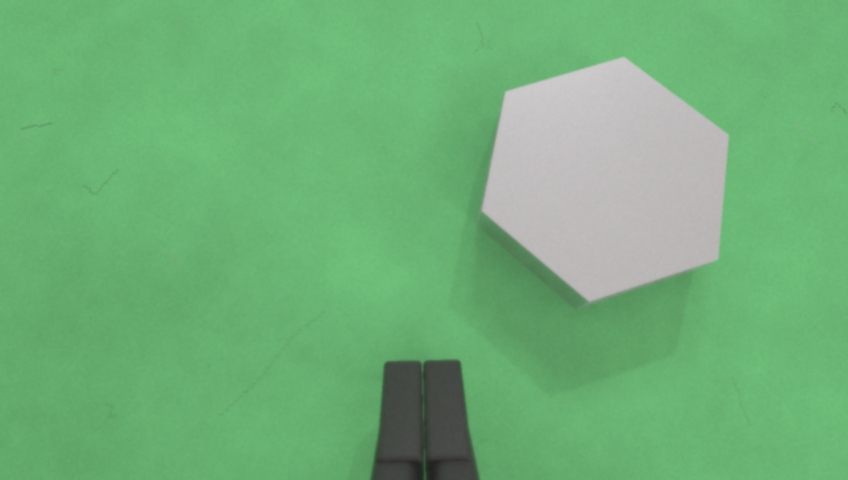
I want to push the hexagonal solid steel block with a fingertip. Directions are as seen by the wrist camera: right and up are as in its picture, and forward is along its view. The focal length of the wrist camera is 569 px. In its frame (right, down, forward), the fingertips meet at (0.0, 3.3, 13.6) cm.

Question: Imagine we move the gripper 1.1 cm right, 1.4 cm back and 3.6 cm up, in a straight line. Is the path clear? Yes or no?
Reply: Yes

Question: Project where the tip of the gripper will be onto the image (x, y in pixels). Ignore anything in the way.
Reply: (475, 226)

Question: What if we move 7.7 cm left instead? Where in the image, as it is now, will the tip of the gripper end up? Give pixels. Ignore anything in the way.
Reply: (101, 378)

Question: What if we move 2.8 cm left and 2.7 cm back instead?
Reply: (275, 413)

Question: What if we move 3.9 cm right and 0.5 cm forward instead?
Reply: (580, 373)

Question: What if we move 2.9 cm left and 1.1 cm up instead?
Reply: (301, 332)

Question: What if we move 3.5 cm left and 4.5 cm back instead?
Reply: (205, 447)
